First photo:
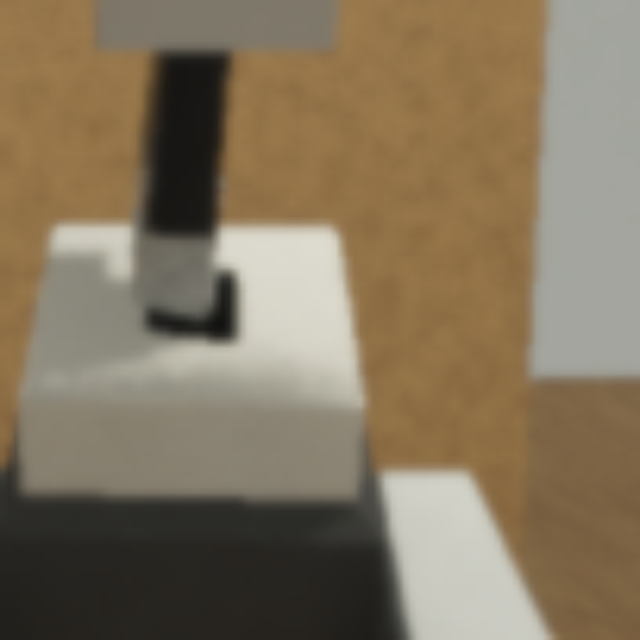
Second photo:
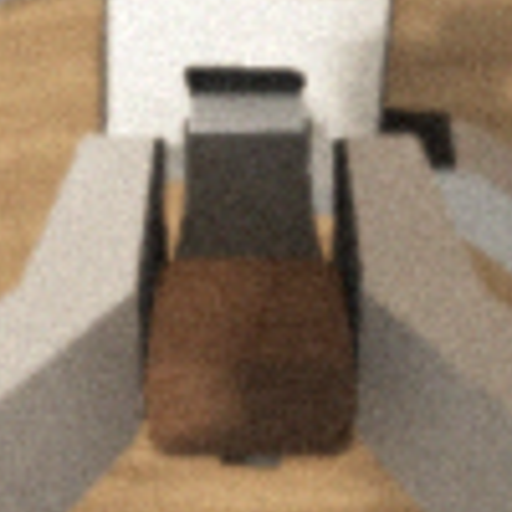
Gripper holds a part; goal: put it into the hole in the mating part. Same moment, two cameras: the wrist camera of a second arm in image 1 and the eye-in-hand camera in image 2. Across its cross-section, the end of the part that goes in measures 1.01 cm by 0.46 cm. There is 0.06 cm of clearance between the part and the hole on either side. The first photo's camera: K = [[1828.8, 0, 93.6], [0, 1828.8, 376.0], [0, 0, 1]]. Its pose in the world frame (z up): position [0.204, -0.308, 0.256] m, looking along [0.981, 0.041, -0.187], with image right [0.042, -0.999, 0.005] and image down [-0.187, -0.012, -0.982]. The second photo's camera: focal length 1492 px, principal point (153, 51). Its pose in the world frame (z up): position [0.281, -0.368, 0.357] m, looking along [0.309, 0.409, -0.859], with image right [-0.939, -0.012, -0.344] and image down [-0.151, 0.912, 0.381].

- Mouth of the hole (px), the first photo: (192, 303)
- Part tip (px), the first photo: (168, 280)
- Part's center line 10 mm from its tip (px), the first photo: (182, 124)
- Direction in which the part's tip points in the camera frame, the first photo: [-0.06, 0.88, 0.47]
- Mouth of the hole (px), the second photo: (243, 94)
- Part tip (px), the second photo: (246, 117)
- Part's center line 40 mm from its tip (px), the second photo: (249, 353)
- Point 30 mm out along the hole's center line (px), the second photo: (242, 274)
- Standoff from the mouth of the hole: 2 mm
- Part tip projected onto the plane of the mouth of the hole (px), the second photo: (246, 109)
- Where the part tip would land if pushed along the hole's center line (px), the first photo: (168, 305)
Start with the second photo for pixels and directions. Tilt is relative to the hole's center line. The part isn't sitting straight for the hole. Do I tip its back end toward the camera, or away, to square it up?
Away
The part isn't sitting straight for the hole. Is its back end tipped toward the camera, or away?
Toward
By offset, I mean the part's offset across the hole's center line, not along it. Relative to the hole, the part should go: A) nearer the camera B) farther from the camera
A
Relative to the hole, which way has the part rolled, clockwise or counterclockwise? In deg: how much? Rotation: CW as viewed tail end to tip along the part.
Counterclockwise, 3°
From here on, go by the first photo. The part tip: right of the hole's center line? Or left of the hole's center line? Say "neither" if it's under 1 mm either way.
Left
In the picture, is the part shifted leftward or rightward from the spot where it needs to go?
It's shifted leftward.
